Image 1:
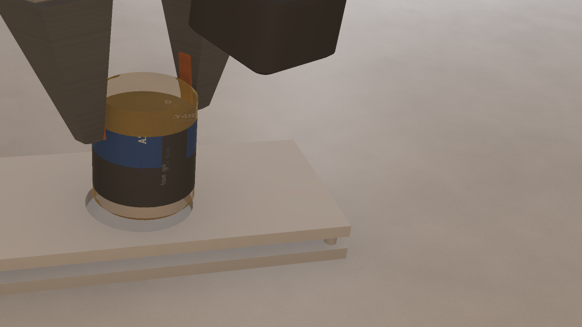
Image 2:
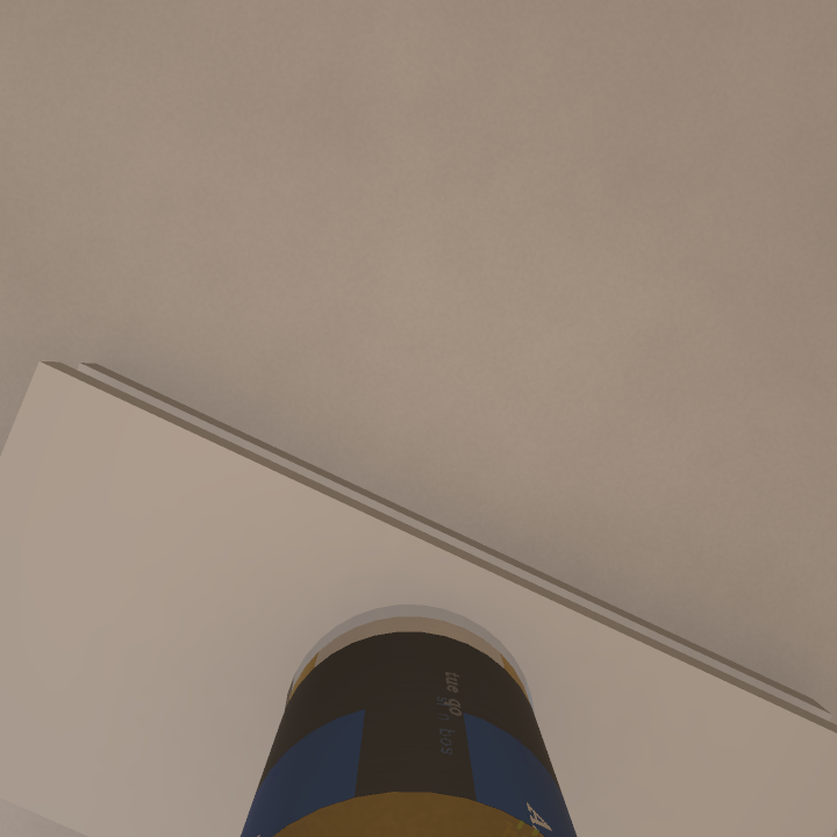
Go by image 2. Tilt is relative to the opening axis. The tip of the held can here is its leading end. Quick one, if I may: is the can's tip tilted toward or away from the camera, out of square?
Toward
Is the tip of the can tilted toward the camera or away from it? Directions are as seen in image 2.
toward
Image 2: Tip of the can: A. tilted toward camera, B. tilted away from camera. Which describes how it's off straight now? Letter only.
A
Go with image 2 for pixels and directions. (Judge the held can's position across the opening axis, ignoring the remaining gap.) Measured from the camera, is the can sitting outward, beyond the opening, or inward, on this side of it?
Inward
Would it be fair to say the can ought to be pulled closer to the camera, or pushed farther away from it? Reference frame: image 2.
pushed
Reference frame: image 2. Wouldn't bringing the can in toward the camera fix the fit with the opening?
No
